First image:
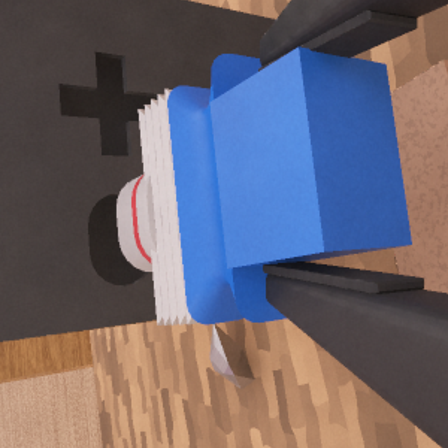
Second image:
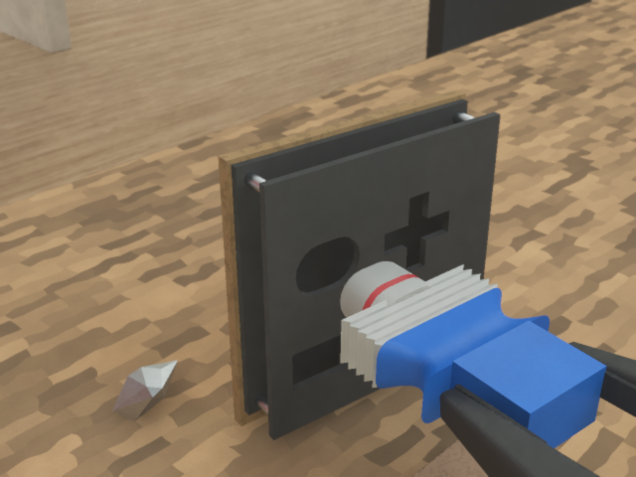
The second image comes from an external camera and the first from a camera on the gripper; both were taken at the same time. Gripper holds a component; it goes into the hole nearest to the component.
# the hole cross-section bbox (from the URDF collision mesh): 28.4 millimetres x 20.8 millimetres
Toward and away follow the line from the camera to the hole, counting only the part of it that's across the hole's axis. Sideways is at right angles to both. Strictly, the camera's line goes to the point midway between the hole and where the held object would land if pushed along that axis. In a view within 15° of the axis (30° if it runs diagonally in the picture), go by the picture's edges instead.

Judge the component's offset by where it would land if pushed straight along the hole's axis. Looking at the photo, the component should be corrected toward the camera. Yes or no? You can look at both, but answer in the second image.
Yes
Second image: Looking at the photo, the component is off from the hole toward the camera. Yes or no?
No
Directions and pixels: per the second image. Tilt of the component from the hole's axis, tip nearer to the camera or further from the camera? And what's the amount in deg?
nearer, 2°
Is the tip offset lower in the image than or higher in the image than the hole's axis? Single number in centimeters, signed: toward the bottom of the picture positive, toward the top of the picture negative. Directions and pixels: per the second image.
-0.16
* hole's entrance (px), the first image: (122, 239)
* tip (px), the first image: (148, 224)
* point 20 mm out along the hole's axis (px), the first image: (149, 232)
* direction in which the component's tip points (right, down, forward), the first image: [-0.60, 0.17, 0.79]
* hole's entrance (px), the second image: (328, 266)
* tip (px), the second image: (368, 288)
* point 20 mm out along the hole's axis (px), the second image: (363, 290)
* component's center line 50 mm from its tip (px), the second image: (476, 359)
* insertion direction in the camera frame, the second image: [-0.59, -0.39, 0.71]
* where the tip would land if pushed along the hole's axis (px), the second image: (333, 264)
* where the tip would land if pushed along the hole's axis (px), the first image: (121, 231)
